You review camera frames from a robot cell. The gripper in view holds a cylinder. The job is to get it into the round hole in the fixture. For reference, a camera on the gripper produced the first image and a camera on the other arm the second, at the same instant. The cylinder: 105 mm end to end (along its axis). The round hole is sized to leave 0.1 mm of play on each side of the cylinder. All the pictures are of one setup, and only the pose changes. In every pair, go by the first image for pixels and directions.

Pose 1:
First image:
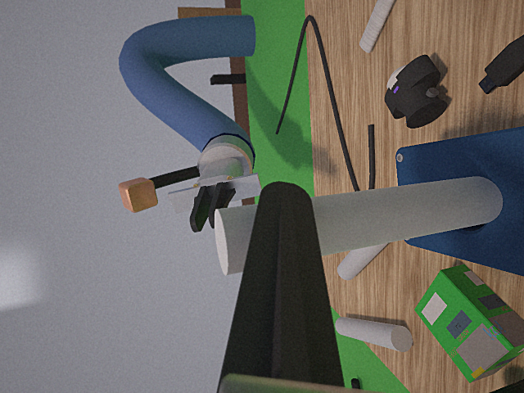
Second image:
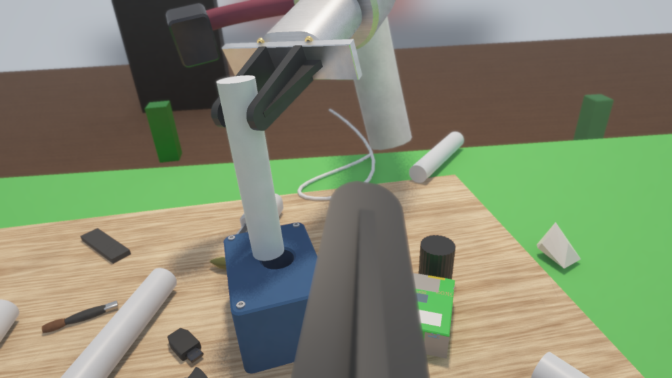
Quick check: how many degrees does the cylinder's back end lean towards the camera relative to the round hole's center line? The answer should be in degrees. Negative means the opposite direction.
4
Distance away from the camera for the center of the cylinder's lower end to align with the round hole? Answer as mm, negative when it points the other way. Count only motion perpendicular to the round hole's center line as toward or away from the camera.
7.6
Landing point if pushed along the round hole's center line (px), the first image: (477, 199)
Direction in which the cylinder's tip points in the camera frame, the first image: [0.95, -0.11, 0.31]

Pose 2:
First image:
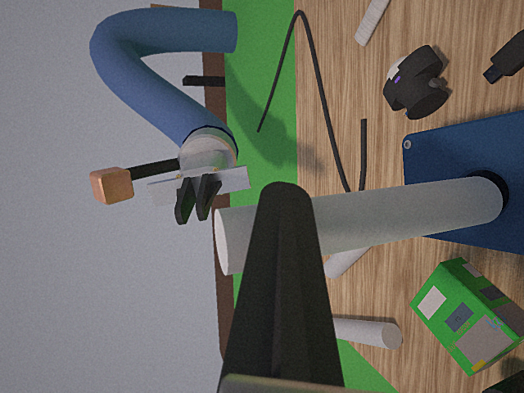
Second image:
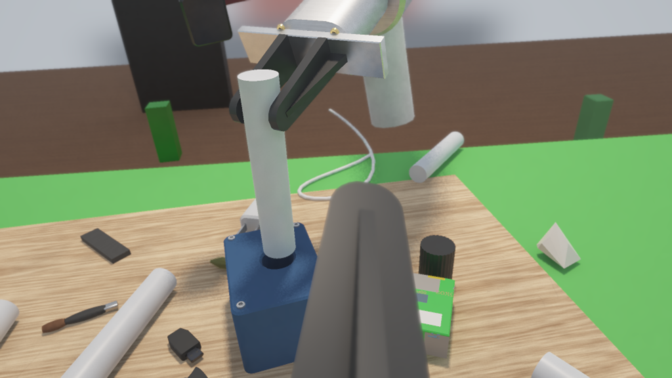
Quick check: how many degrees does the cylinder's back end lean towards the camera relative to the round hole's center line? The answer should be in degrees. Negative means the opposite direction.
-3
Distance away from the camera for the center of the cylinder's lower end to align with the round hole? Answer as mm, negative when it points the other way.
1.4
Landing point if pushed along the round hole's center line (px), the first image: (485, 198)
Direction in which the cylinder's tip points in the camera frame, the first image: [0.95, -0.11, 0.31]

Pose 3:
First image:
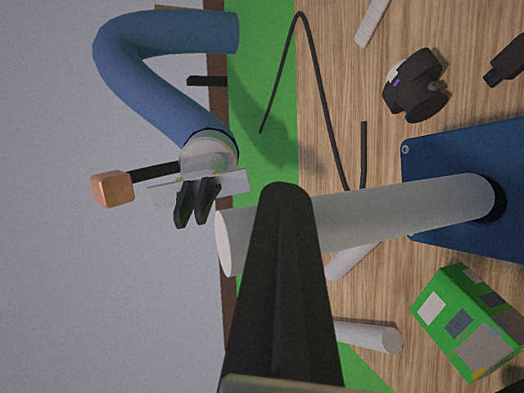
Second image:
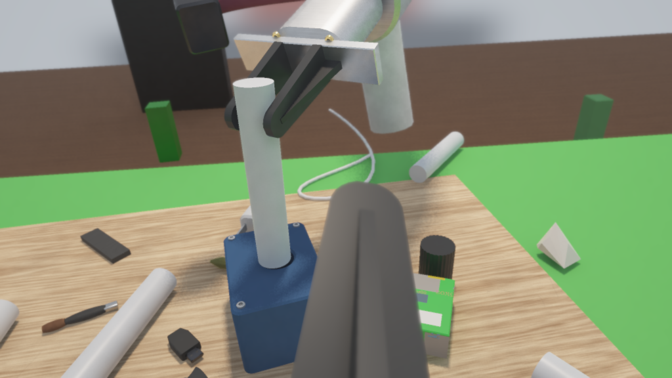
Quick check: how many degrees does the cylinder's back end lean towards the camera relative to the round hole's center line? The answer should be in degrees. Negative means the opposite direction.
0
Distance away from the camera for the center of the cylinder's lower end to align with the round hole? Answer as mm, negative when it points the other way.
-1.8
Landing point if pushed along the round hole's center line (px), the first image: (471, 195)
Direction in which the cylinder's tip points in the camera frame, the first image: [0.93, -0.13, 0.34]

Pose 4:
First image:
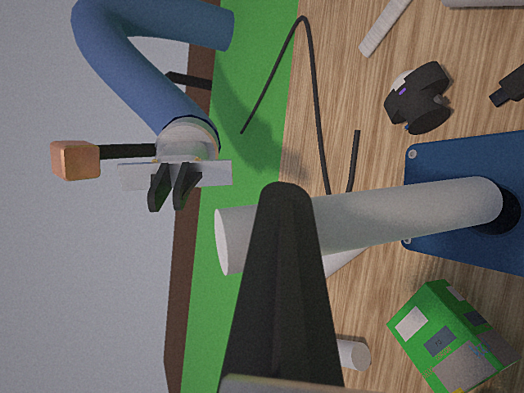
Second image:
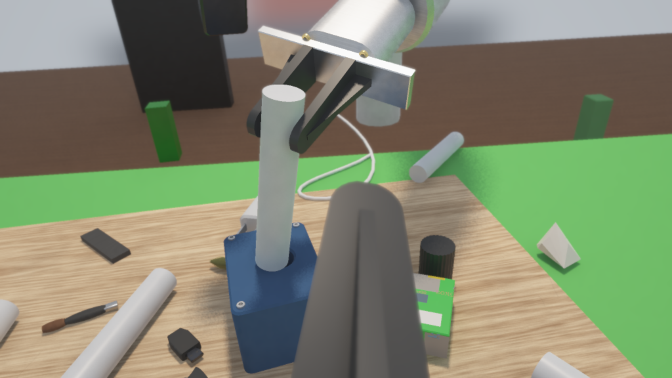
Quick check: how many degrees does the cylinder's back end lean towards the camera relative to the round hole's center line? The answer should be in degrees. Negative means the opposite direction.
-9
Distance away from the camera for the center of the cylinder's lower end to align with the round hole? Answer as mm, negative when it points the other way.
-3.3
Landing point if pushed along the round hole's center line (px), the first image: (479, 200)
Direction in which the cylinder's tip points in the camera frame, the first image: [0.95, -0.11, 0.31]

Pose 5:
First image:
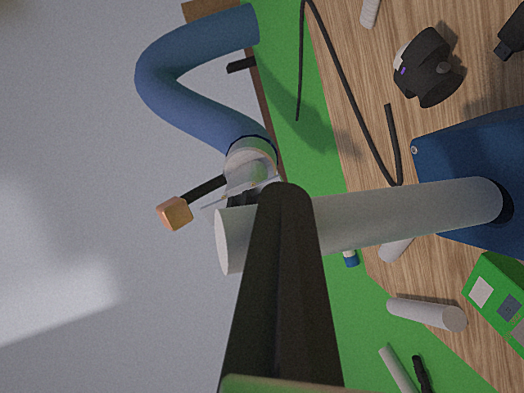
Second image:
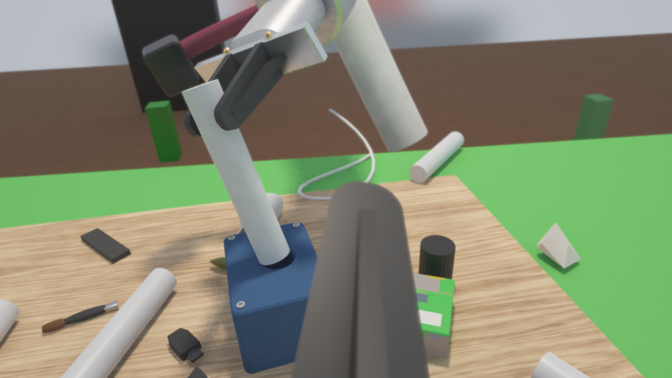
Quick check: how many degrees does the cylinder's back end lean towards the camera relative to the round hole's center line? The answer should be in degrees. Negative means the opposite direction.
16
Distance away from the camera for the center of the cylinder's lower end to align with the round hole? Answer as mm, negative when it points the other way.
-0.5
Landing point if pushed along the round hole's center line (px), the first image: (482, 197)
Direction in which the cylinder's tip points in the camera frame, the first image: [0.95, -0.11, 0.31]

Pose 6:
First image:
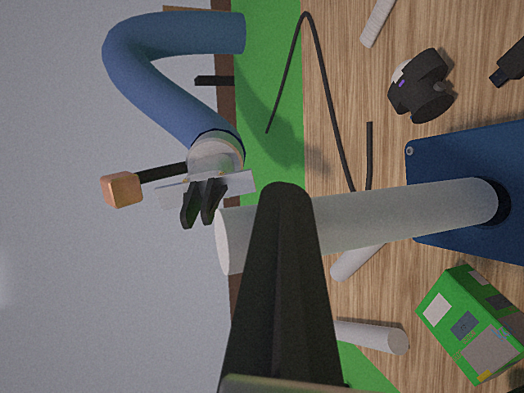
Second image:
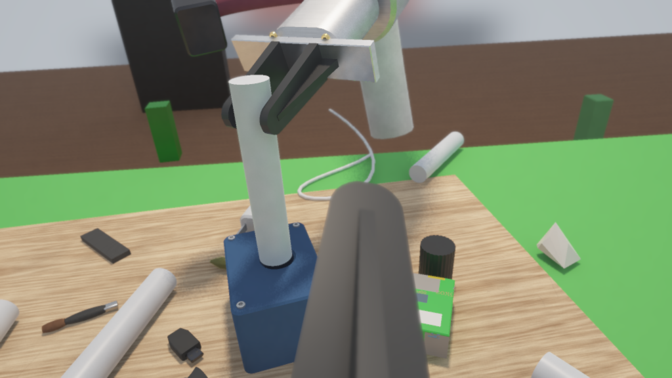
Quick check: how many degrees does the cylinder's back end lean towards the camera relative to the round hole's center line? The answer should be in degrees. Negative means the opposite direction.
1
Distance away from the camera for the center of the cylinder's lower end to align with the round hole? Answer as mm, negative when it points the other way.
-1.6
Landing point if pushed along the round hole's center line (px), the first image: (477, 199)
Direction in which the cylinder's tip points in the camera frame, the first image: [0.94, -0.11, 0.33]
